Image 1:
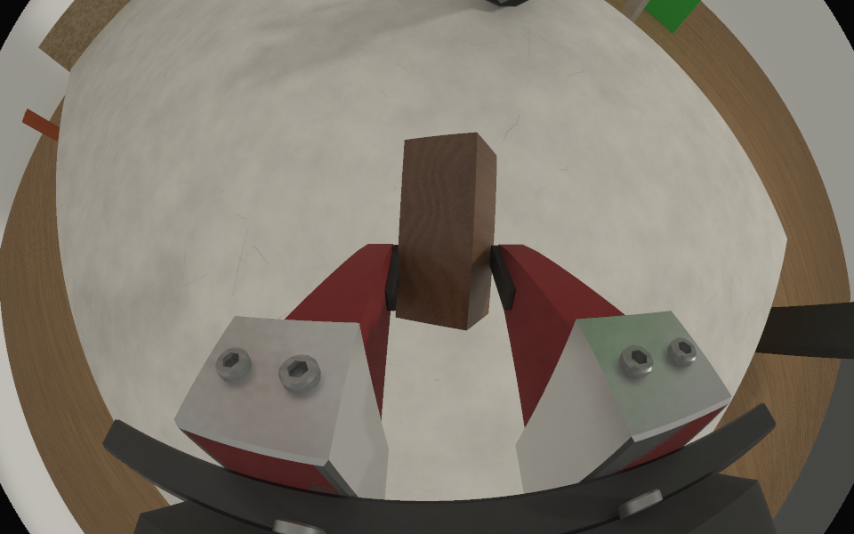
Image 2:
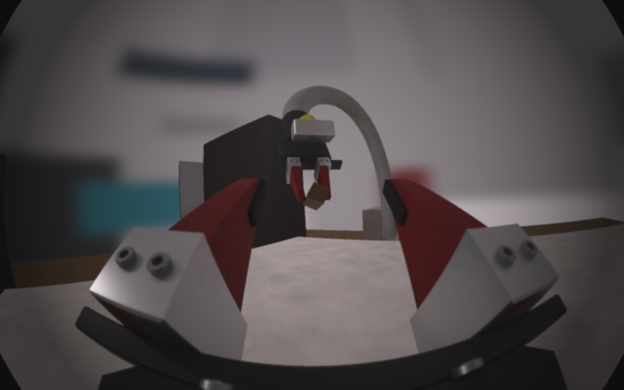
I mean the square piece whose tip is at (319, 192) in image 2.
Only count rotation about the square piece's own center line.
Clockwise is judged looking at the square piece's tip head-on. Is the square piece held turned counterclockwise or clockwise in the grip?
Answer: Clockwise
